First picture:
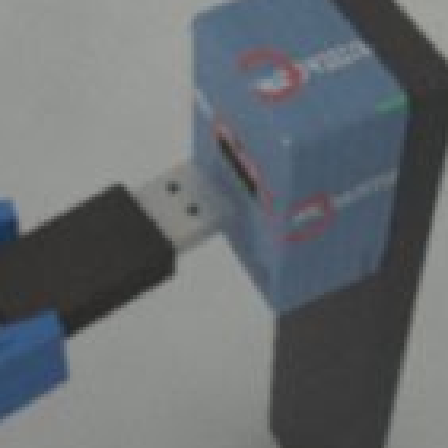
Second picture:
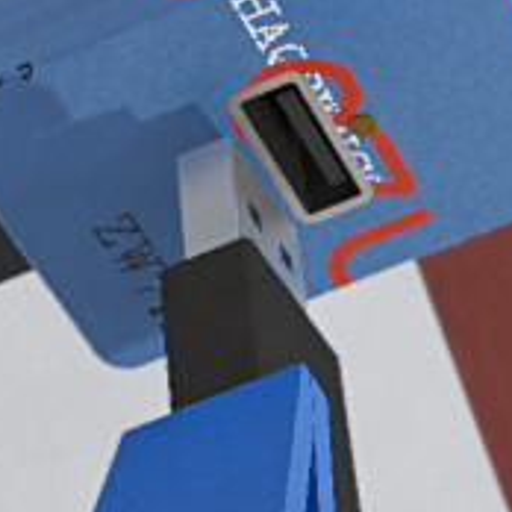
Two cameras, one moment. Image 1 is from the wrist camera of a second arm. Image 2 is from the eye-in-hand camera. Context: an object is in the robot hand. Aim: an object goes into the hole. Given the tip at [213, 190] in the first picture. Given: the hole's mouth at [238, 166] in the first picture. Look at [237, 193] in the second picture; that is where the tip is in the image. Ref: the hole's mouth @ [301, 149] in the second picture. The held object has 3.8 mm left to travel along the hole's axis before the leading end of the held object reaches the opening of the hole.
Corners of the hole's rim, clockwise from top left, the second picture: [237, 102], [294, 79], [363, 193], [308, 215]
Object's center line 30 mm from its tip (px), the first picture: [46, 285]
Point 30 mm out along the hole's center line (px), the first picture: [57, 240]
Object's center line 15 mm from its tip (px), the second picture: [254, 343]
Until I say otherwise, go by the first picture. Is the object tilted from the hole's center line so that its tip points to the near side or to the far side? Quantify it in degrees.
Far side, 5 degrees
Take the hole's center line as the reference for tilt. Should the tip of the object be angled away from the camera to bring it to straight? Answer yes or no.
no
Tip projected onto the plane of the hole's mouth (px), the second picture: [236, 163]
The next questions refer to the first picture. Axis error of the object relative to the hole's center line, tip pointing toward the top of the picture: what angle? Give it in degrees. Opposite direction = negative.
7
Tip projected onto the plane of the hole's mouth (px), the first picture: [234, 181]
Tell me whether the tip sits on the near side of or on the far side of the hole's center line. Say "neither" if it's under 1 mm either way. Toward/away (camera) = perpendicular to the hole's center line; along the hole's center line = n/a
Far side
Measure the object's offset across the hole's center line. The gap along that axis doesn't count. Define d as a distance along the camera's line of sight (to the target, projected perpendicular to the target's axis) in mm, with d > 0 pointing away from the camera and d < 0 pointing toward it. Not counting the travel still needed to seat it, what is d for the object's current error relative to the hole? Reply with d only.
4.7
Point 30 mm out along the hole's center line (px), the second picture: [315, 419]
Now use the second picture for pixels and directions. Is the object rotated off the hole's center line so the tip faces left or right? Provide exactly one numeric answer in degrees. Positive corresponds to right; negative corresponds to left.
-4
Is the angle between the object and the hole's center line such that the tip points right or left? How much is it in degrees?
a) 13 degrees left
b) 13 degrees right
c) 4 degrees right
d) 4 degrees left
d
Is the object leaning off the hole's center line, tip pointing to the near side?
Yes
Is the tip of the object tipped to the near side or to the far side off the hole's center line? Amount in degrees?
Near side, 7 degrees
